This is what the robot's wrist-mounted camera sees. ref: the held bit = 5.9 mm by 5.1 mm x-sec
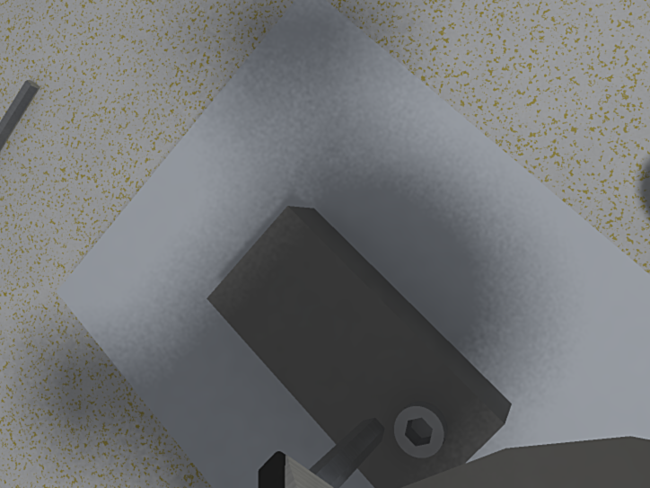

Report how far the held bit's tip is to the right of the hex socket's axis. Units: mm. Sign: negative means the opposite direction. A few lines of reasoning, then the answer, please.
Tip at [372, 430], hex socket at [418, 431]
Gap along the axis ≈ 2.0 mm
Pushed straight in, it lands at [375, 427]
Its miss has a component of 43.7 px to the left
Scale that way ≈ 4.45 px/mm
Offset = 43.7 / 4.45 = 9.8 mm
Answer: -9.8
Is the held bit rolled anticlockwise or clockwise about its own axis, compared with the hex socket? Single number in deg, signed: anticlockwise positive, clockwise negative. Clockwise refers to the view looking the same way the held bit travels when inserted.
0
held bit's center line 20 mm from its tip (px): [347, 455]
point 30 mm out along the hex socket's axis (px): [386, 473]
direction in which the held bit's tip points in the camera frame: [0.36, 0.09, 0.93]
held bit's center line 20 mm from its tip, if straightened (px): [347, 455]
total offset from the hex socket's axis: 9.8 mm
